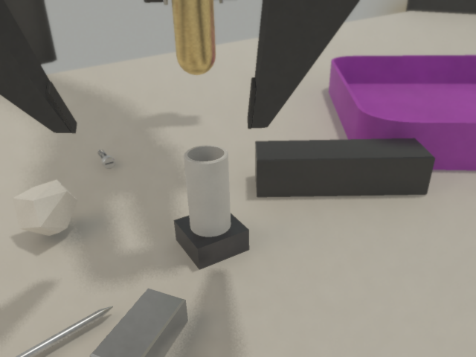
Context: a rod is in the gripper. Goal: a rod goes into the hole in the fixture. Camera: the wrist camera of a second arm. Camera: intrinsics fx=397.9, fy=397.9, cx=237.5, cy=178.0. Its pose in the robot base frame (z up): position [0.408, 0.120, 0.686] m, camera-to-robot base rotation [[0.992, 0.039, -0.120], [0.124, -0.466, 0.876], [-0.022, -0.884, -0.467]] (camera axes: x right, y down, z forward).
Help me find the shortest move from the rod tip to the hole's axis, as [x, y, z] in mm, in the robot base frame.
[1.8, -2.5, 0.0]

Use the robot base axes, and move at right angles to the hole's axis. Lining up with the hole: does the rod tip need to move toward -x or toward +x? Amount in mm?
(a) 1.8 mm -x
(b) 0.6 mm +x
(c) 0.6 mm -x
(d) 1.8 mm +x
d

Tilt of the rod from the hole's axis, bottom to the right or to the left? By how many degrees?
0°

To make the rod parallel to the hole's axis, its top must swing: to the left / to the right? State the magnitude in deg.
0°

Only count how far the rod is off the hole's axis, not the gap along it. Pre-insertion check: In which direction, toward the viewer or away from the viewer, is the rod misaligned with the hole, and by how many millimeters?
Away from the viewer, 2.8 mm

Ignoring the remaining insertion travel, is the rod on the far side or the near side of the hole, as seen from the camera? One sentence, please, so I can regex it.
It is on the far side.

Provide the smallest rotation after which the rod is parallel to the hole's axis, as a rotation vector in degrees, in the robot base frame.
[0, 0, 0]

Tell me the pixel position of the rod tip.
[197, 74]

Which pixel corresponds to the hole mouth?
[205, 153]

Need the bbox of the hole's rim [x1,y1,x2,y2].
[187, 146, 224, 161]

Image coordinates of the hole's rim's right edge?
[224, 152]

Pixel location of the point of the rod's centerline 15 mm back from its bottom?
[194, 30]

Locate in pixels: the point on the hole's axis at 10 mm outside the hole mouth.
[204, 129]

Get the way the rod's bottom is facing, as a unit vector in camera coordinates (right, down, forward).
[0.02, 0.88, 0.47]

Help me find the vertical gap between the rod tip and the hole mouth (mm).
30.2

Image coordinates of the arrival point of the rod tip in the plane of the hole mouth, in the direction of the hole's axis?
[202, 150]

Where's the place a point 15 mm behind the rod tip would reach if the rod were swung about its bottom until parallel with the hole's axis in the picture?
[194, 30]
